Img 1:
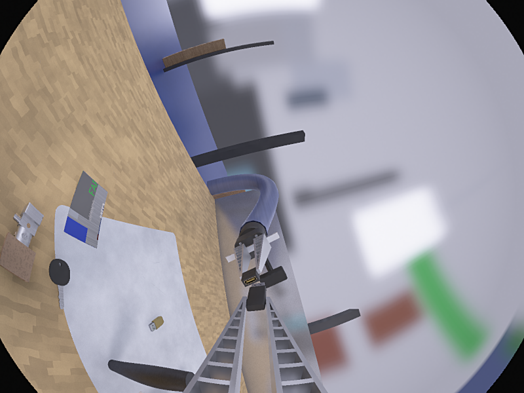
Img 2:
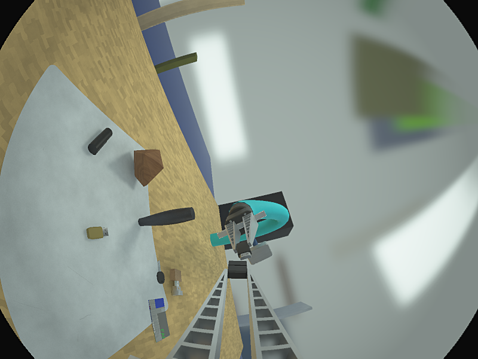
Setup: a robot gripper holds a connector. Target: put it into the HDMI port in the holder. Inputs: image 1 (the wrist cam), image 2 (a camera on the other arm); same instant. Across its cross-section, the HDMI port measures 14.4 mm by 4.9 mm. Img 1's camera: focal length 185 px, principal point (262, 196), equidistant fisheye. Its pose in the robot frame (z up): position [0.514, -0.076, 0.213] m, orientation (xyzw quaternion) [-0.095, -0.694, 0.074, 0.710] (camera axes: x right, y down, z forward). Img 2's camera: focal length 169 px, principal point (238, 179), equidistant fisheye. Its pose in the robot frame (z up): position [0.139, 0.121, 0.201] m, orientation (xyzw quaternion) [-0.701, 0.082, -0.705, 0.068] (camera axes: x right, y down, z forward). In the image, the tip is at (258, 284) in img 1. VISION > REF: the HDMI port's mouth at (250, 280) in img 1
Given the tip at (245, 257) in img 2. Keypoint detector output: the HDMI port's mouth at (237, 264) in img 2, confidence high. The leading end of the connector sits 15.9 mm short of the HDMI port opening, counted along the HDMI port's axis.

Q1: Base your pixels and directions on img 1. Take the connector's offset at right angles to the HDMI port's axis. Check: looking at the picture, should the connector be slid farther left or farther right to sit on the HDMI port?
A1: Farther left
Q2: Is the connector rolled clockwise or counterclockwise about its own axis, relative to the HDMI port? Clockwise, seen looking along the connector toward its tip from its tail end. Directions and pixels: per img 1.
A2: clockwise
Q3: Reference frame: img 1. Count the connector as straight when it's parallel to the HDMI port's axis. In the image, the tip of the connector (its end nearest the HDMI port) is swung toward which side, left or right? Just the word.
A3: right
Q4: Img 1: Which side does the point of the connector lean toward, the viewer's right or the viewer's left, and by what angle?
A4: The viewer's right, 4°
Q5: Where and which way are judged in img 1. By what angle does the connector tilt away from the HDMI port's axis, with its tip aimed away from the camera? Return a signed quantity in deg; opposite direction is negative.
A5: -2
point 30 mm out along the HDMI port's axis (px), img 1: (249, 293)
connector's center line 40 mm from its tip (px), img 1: (255, 305)
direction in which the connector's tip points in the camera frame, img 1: [0.04, -0.05, 1.00]
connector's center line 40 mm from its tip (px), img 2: (242, 245)
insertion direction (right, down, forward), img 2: [0.00, 0.01, -1.00]
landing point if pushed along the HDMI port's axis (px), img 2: (246, 263)
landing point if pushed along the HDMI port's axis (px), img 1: (258, 278)
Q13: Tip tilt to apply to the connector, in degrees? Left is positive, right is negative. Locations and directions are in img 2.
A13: +5°
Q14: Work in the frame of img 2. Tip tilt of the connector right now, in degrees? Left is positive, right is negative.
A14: -5°
